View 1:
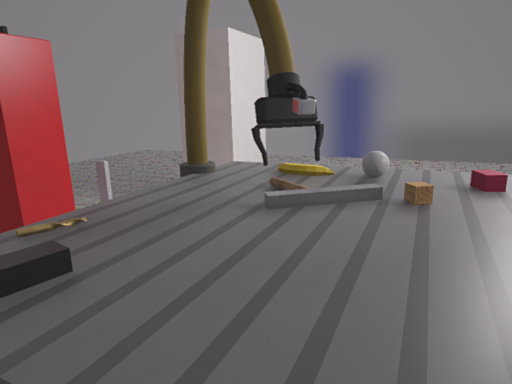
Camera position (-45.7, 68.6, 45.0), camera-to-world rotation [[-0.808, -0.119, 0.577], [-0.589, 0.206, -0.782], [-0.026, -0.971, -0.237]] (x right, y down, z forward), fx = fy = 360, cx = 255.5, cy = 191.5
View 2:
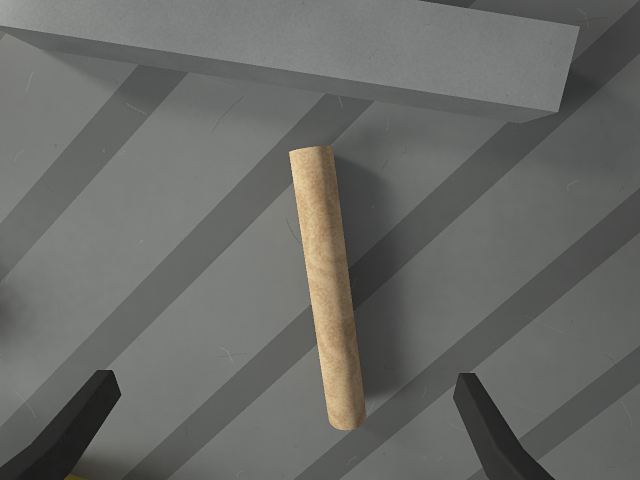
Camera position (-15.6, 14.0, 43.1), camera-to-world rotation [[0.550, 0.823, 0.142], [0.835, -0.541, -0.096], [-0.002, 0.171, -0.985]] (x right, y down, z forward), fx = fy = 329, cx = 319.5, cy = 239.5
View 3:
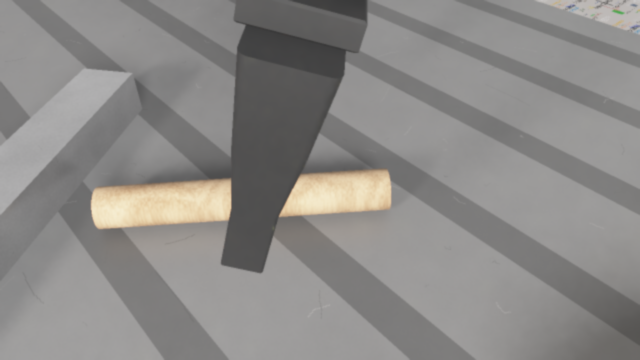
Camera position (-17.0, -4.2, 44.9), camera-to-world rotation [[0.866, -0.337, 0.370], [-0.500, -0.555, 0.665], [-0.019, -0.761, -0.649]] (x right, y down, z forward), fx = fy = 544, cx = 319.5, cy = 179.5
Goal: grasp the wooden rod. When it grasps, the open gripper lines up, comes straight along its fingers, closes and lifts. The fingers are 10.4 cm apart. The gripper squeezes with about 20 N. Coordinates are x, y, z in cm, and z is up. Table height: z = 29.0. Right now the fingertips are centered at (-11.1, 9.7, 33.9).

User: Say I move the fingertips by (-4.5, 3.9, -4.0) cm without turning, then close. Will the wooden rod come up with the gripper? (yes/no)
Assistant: yes
